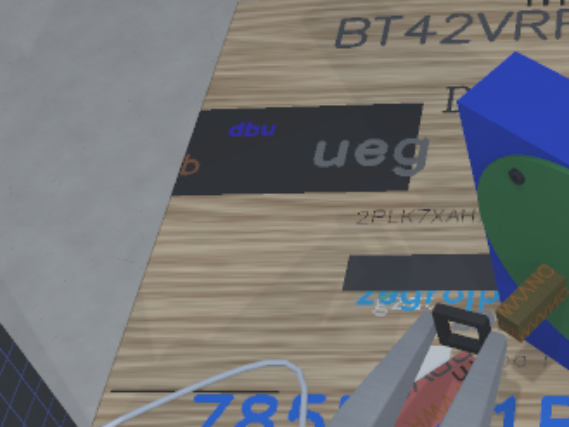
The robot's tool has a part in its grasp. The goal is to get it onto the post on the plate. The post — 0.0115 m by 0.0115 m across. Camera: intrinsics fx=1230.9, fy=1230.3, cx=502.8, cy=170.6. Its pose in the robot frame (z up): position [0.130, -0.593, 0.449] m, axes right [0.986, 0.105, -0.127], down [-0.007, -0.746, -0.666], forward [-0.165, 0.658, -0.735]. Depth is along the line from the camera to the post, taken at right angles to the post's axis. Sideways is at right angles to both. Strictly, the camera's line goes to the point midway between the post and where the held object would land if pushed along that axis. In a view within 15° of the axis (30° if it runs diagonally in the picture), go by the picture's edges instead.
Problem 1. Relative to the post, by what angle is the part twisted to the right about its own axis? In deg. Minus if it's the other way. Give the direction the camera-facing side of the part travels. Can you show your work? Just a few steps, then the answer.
Across its leading end, its midline runs from (440, 318) to (492, 332)
Matched to the post, that would run from (440, 318) to (492, 332)
So it's rolled about 0°
Answer: 0

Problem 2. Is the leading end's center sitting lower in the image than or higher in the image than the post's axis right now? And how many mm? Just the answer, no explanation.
Higher, 11.3 mm

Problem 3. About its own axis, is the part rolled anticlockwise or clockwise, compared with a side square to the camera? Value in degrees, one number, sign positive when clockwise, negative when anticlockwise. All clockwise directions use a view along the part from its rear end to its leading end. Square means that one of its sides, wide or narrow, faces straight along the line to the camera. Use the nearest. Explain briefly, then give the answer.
Across its leading end, its midline runs from (440, 318) to (492, 332)
Square to the camera, that would run from (440, 312) to (491, 338)
So it's rolled about 23° anticlockwise
Answer: -23

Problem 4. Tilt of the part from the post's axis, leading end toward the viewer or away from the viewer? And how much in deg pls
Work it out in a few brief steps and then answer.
Leading end at (466, 325)
10 mm back along its center line: (455, 346)
If it were straight, that would be at (447, 343)
The difference has a component of 1.7 px toward the viewer
At about 0.86 px/mm, that's 1.7 / 0.86 = 2.0 mm
Its rear end leans asin(2.0 / 10) = 12° that way, so its leading end points away from the viewer
Answer: Away, 12°

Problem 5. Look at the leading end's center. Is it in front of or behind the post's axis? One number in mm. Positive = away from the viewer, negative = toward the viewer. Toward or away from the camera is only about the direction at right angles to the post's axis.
+3.8

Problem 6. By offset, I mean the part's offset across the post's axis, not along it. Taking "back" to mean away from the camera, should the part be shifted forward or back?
forward

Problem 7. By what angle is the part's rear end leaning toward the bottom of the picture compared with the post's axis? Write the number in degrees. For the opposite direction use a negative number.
+17

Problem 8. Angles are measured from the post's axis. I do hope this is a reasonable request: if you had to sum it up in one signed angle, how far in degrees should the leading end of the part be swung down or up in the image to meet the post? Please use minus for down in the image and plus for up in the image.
-17°

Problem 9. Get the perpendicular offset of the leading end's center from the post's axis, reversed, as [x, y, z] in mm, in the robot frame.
[9.4, -6.9, -2.4]

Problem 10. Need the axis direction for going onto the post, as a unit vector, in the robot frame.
[0.59, 0.81, 0.00]
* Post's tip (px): (508, 326)
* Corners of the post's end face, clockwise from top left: (494, 310), (517, 325), (521, 343), (498, 327)
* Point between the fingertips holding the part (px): (465, 327)
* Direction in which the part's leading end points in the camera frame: [0.37, -0.71, 0.60]
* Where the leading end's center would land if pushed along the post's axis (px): (484, 307)
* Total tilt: 21°
